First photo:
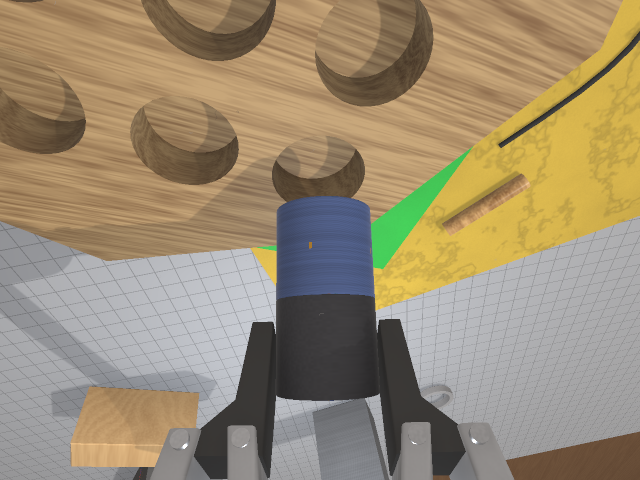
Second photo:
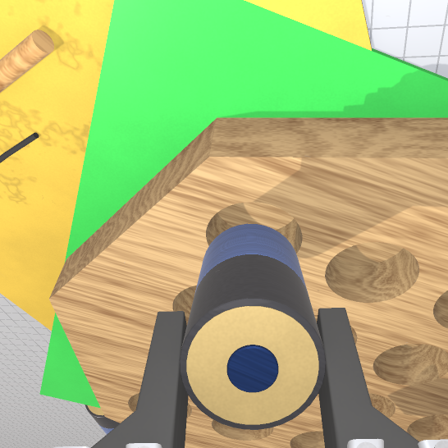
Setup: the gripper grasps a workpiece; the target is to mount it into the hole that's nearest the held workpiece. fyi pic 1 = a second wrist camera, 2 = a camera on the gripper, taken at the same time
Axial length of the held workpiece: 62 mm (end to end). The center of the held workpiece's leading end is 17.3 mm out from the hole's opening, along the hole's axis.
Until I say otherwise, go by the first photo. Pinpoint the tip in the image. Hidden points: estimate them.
x=323, y=211
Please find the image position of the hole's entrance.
x=318, y=176
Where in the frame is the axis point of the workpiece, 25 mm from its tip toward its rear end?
x=325, y=281
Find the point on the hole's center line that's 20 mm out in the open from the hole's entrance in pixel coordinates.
x=323, y=212
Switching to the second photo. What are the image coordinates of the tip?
x=250, y=270
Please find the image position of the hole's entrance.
x=253, y=238
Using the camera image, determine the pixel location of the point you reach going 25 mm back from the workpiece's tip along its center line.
x=251, y=300
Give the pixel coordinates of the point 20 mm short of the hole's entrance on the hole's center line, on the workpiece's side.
x=250, y=280
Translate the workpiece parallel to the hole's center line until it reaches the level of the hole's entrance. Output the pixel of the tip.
x=253, y=233
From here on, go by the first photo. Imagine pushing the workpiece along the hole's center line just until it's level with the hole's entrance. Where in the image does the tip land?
x=319, y=180
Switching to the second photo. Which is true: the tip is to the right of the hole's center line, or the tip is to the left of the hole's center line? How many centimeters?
0.0 cm
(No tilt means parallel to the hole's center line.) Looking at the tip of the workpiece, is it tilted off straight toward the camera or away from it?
Away
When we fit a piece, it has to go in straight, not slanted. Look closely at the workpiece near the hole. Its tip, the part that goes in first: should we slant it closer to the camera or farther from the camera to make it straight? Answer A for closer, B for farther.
A
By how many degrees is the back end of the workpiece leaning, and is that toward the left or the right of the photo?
2°, toward the right.
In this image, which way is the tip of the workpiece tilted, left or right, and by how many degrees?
Left, 2 degrees
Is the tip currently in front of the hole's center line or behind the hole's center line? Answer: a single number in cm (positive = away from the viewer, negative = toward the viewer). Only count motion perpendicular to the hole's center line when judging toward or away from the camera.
-0.2
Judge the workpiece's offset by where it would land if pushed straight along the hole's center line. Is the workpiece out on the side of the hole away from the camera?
No
